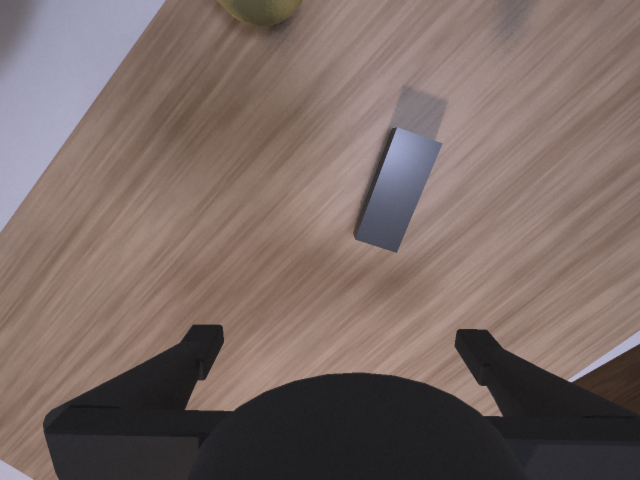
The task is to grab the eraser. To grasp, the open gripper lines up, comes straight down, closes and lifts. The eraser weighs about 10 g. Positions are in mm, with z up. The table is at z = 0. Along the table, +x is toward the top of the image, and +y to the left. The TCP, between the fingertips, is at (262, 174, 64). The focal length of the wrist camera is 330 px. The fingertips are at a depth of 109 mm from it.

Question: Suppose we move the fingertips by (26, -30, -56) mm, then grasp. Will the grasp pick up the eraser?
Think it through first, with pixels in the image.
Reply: Open fingertips: (318, 218) and (480, 221)
Their height above the table: 8 mm
Way in: clear.
The fingers overlap it by 3 mm from their tips.
Width at the pads: 21 mm
Once gripped, the pads press on it about 10° from head-on.
Weight: about 10 g
Center of mass: (394, 191), 14 mm horizontally from the middle of where it's gripped
The pads can hold that.
Answer: Yes.

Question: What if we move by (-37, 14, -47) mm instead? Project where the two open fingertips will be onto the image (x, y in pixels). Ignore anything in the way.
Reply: (230, 346) and (382, 349)

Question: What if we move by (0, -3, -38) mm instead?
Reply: (255, 285) and (428, 288)

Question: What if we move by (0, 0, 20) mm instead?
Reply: (202, 375) and (483, 380)

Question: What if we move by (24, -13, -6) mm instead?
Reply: (262, 259) and (495, 263)
